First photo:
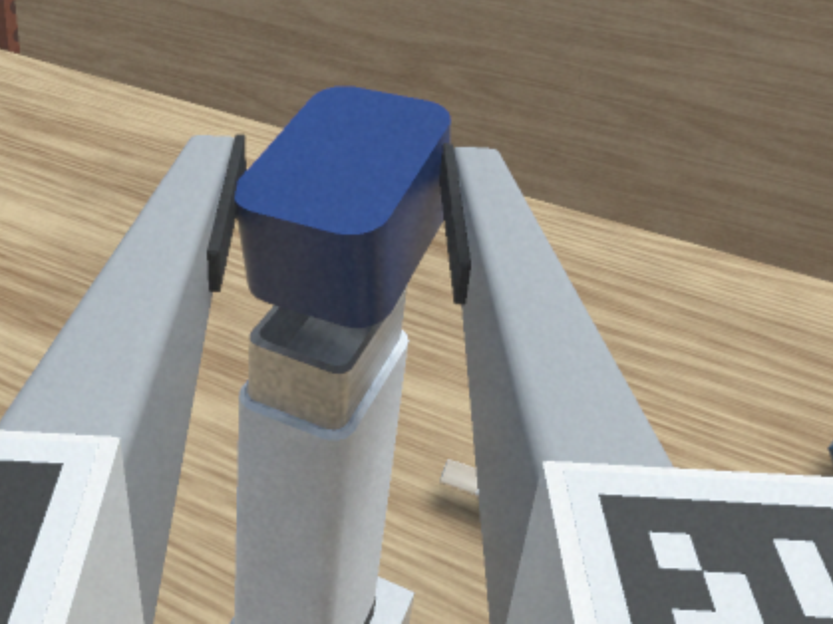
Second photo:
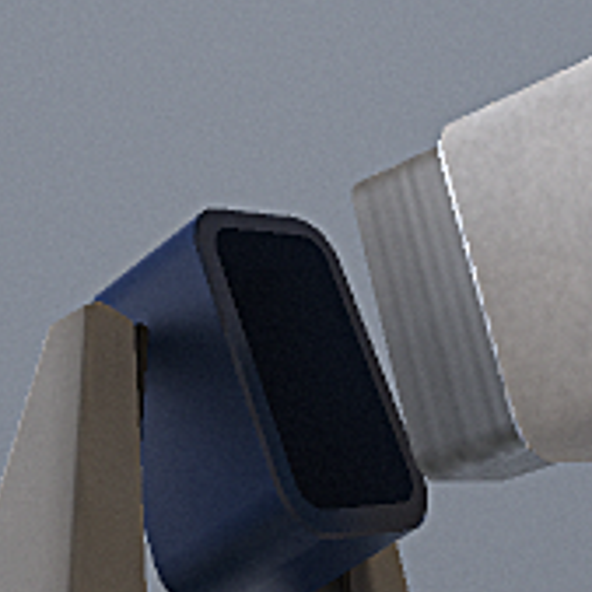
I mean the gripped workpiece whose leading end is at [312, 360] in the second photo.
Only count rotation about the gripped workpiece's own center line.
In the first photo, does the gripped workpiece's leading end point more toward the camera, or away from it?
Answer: Away

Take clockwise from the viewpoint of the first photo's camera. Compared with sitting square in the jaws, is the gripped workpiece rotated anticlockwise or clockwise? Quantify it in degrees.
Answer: Clockwise, 23°
